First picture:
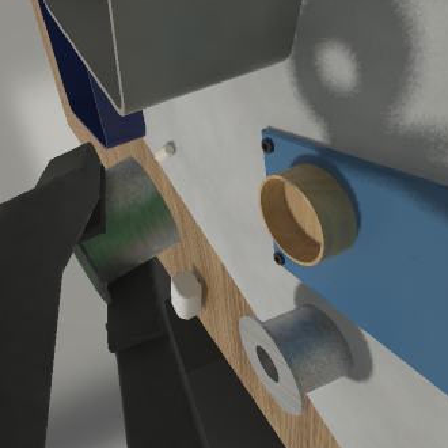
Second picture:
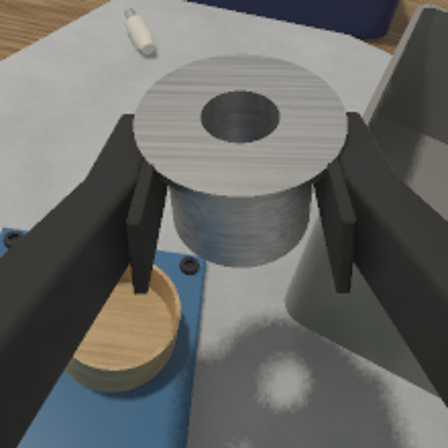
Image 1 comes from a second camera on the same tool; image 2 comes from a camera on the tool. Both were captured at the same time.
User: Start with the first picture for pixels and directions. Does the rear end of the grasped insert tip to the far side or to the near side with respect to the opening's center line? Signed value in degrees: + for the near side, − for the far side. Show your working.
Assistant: If it were straight, the grasped insert would be seen about 76° from end-on
It's seen about 81° from end-on
Its rear end leans 81 - 76 = 5° to the far side, so its leading end points to the near side
Answer: -5
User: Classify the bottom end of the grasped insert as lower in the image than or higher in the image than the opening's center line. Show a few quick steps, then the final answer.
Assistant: Leading end at (153, 199), opening at (287, 220)
Gap along the axis ≈ 46.9 mm
Pushed straight in, it lands at (277, 152)
Its miss has a component of 66.9 px toward the top of the picture
Scale that way ≈ 2.85 px/mm
Offset = 66.9 / 2.85 = 23.5 mm
Answer: Higher
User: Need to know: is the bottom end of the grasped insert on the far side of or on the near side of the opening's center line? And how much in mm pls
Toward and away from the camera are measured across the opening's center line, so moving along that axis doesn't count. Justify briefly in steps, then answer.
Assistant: The first picture: leading end at (153, 199), opening at (287, 220)
The second picture: leading end at (241, 209), opening at (118, 308)
Let g be the gap along the axis, d the offset away from the first picture's camera, and s the offset downward in the first picture
s ≈ -23.5 mm
In the first picture it looks 33.9 mm out along the axis: 0.87 g + 0.48 d + 0.04 s = 33.9
In the second picture it looks 22.9 mm out along the axis: 0.51 g + 0.78 d - 0.38 s = 22.9
Solving: g = 47.2 mm, d = -12.9 mm
Answer: Near side, 12.9 mm
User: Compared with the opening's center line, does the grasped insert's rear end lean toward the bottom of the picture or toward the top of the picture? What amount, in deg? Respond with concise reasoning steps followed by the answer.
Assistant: Leading end at (153, 199)
10 mm back along its center line: (127, 214)
If it were straight, that would be at (125, 209)
The difference has a component of 4.8 px toward the bottom of the picture
At about 3.05 px/mm, that's 4.8 / 3.05 = 1.6 mm
Its rear end leans asin(1.6 / 10) = 9° that way, so its leading end points toward the top of the picture
Answer: Down, 9°
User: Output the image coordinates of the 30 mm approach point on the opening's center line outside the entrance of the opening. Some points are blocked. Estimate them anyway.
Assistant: (214, 249)
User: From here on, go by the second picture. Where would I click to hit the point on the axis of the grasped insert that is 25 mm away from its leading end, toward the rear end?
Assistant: (240, 132)
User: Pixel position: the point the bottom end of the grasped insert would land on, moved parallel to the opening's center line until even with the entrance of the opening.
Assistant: (212, 314)
